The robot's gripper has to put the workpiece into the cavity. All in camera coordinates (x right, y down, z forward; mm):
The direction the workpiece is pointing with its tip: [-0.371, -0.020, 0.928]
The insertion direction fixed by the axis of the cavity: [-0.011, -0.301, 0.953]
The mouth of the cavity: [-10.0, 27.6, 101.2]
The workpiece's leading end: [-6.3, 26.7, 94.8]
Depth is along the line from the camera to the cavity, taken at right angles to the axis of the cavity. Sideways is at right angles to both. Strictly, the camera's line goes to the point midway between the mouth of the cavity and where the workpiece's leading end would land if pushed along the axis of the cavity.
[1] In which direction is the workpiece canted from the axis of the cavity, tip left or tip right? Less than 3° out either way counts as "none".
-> left

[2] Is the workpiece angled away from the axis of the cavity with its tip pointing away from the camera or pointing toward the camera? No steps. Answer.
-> away

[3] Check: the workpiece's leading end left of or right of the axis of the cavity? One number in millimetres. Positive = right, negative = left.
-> 3.2

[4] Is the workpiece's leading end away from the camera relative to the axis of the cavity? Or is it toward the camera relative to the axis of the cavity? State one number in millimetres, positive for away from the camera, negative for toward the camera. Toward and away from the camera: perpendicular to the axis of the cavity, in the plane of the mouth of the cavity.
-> -3.2
